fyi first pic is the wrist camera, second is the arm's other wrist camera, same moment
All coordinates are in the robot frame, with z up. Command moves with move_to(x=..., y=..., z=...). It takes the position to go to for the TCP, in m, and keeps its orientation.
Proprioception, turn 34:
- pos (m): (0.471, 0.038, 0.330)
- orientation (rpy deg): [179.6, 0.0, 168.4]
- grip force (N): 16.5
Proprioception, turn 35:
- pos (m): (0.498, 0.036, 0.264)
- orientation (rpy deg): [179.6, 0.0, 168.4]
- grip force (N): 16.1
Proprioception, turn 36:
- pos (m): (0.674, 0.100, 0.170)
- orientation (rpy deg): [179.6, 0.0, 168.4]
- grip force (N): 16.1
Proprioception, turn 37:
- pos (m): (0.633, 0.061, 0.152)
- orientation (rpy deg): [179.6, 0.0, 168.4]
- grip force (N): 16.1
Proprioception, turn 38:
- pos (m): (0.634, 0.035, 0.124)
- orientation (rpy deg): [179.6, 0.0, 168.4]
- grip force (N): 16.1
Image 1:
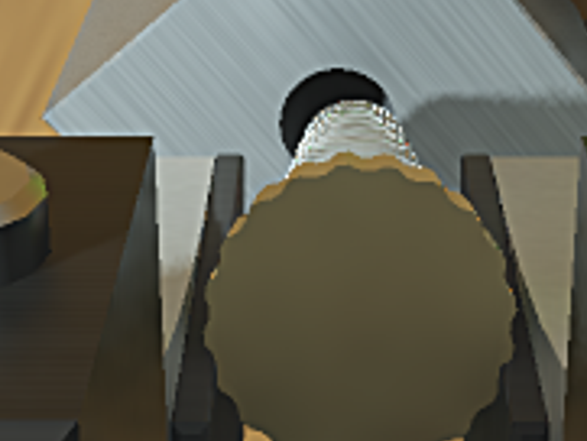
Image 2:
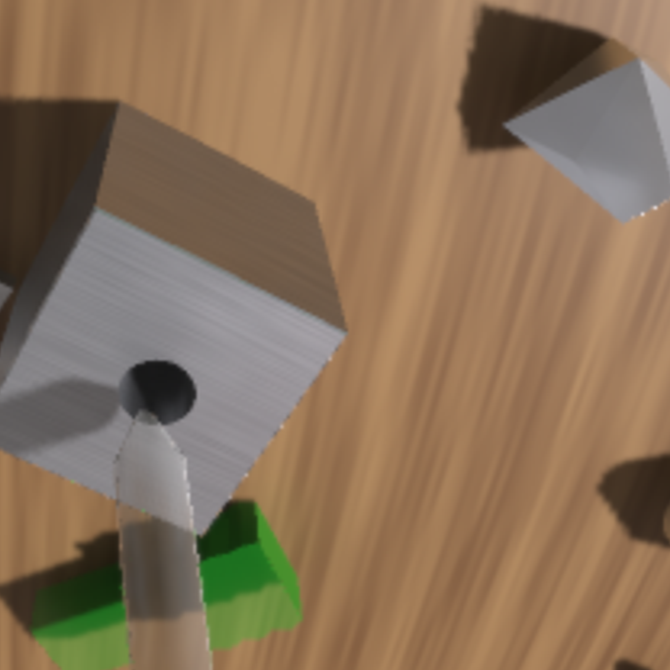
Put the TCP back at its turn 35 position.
move_to(x=0.498, y=0.036, z=0.264)
